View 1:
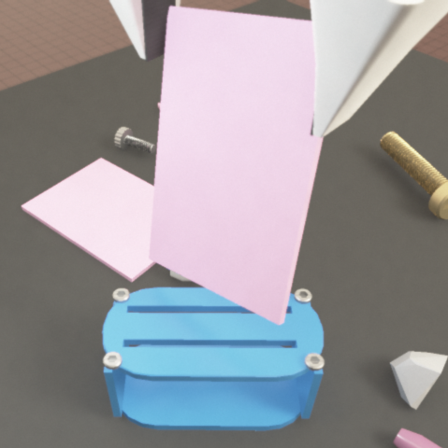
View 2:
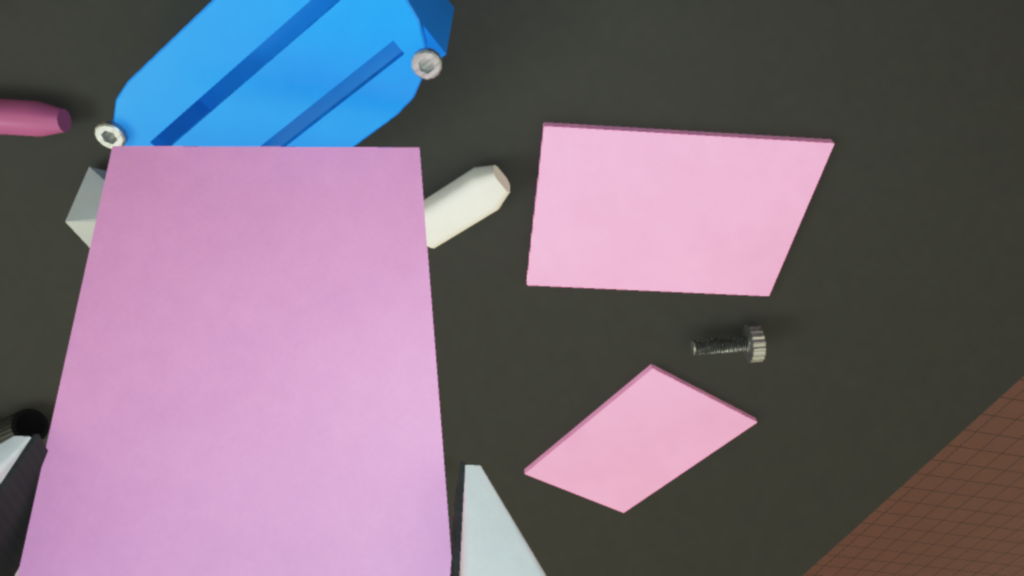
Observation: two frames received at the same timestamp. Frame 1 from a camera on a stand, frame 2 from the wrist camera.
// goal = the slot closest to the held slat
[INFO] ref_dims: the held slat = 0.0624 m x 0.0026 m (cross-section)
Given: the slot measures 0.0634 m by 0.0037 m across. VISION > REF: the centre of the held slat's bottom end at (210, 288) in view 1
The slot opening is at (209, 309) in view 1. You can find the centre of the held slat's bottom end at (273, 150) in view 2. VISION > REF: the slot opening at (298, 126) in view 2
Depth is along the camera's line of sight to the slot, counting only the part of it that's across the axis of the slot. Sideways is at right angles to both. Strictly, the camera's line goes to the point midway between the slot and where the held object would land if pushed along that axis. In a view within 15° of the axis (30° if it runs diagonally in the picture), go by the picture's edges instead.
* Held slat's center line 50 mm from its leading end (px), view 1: (229, 150)
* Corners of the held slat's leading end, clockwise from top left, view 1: (148, 259), (153, 257), (283, 322), (278, 325)
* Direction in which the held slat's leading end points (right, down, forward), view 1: [-0.10, 0.89, 0.44]
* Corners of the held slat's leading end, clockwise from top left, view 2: (113, 145), (419, 146), (418, 154), (117, 153)
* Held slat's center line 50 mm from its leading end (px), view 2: (260, 364)
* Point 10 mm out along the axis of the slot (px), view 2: (287, 146)
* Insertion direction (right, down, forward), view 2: [-0.01, -0.64, 0.77]
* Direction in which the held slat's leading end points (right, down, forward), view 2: [-0.13, -0.86, 0.49]
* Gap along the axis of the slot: 15 mm
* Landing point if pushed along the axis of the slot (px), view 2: (290, 118)
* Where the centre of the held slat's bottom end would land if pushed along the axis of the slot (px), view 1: (209, 314)

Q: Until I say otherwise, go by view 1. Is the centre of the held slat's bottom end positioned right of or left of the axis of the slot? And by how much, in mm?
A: 0 mm

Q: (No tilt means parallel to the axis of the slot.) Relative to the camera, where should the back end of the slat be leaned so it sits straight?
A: Toward the camera

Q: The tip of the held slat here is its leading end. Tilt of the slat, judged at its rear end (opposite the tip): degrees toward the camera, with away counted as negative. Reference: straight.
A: -20.9°

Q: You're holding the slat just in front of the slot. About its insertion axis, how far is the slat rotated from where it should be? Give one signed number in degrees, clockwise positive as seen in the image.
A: +43.3°

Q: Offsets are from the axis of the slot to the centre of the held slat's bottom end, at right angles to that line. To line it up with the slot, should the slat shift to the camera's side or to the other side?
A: the other side

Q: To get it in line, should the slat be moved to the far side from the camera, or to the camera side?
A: To the far side from the camera, 2 mm.

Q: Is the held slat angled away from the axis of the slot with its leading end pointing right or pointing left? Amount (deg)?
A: Left, 5.7 degrees

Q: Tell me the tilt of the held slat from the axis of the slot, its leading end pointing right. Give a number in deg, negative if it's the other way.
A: -5.7

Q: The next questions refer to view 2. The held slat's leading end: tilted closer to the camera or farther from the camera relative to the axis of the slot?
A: Closer
